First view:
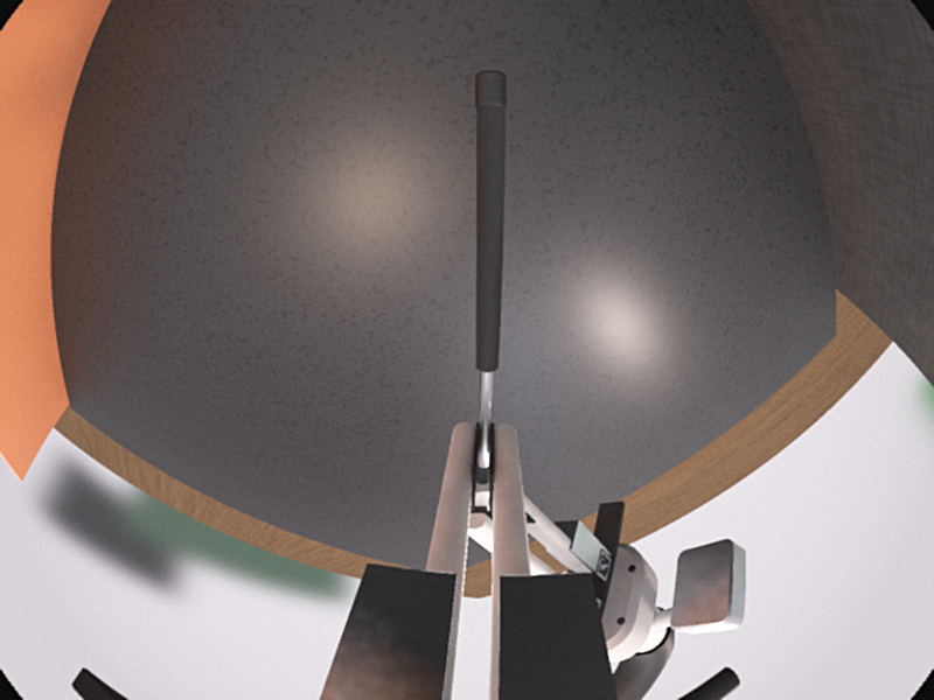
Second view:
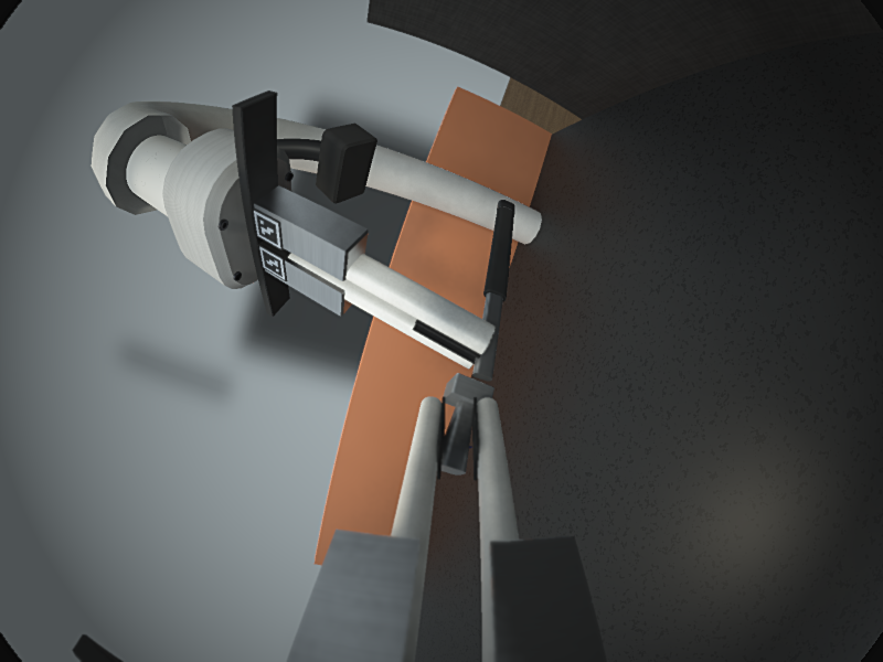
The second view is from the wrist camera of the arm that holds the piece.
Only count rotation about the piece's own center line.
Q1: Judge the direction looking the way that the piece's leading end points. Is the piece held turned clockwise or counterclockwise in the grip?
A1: Clockwise
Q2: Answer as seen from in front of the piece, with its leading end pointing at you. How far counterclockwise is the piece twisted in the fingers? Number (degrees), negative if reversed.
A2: 22.9
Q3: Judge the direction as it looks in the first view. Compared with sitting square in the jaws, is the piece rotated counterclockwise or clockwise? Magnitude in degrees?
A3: 22.9° counterclockwise
